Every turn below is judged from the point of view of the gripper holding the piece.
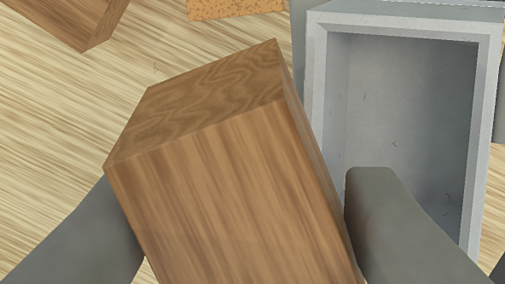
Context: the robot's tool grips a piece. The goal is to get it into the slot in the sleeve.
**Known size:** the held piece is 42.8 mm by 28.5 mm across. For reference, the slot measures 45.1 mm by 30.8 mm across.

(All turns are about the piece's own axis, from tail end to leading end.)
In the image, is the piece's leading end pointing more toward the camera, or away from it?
Away
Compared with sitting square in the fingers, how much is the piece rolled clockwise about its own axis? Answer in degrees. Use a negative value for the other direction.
-22
